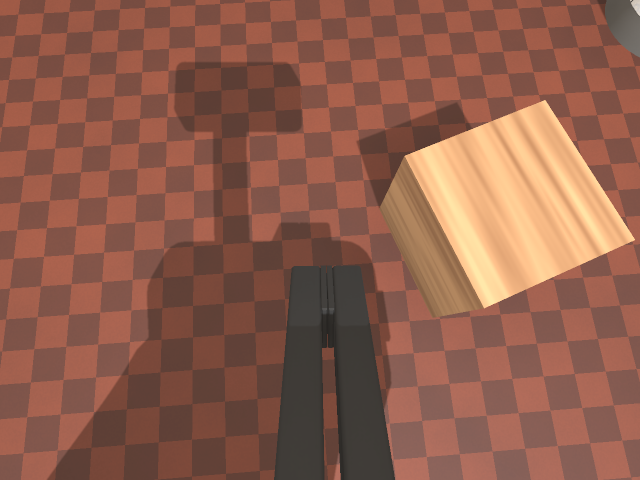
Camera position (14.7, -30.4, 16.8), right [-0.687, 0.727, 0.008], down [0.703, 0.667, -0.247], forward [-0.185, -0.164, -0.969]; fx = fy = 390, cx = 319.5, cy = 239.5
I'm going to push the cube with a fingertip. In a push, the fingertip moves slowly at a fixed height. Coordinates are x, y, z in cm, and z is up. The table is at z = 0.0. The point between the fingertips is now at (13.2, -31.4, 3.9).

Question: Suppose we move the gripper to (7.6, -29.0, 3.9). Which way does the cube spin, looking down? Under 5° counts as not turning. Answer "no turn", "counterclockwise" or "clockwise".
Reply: no turn

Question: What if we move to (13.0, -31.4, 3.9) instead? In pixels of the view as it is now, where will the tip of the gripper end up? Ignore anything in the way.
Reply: (329, 280)

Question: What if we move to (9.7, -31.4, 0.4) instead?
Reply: (379, 236)

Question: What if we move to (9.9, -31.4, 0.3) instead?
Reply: (375, 241)

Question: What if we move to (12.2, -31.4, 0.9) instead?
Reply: (340, 276)

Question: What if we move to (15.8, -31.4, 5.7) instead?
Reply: (262, 343)

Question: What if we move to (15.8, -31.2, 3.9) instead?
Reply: (276, 346)

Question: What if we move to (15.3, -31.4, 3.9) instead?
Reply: (280, 331)
